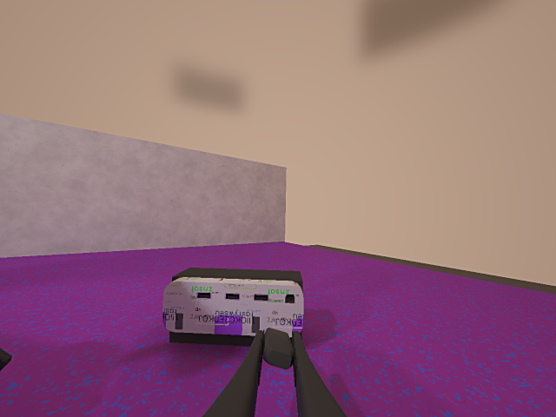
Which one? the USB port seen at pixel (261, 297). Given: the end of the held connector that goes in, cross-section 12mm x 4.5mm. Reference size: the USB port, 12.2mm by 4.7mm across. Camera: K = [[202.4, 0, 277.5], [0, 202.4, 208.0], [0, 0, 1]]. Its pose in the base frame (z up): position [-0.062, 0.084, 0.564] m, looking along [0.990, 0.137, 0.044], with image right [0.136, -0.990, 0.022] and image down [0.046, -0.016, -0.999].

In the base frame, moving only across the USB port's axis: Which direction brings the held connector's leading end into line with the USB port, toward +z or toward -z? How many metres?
+z, 0.014 m

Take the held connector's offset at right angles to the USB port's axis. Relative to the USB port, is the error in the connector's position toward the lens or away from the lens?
Away from the lens

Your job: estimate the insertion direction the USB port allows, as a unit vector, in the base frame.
[1.00, 0.10, 0.00]

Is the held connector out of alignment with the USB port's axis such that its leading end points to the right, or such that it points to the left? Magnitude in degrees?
left, 3°

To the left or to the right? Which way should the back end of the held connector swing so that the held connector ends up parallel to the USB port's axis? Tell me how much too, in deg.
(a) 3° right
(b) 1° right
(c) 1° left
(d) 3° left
d

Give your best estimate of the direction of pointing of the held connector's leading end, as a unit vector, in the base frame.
[0.95, 0.18, -0.24]

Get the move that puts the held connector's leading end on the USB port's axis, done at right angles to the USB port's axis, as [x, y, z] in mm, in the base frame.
[-1.4, 14.6, 14.2]

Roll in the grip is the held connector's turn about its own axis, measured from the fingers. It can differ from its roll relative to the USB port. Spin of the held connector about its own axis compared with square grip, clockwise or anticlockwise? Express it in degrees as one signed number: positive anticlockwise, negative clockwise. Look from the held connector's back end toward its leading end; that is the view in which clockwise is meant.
-14

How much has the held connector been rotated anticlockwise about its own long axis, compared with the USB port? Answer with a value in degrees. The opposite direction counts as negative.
-14

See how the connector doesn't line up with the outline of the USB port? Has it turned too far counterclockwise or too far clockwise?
clockwise

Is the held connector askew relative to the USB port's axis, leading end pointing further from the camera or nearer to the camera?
further

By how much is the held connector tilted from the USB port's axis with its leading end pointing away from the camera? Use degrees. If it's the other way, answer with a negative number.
15

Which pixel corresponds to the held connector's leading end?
[275, 332]

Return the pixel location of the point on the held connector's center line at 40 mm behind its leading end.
[278, 353]

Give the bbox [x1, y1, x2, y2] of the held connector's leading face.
[266, 326, 283, 337]

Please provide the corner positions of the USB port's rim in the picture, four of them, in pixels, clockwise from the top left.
[254, 294], [267, 295], [267, 300], [254, 300]

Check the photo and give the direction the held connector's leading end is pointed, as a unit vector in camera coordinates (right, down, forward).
[-0.06, 0.28, 0.96]

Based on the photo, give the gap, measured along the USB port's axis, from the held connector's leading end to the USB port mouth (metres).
0.028 m

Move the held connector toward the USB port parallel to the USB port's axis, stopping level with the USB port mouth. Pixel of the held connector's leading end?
[277, 314]

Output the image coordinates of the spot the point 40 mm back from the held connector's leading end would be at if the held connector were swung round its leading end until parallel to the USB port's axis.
[271, 372]
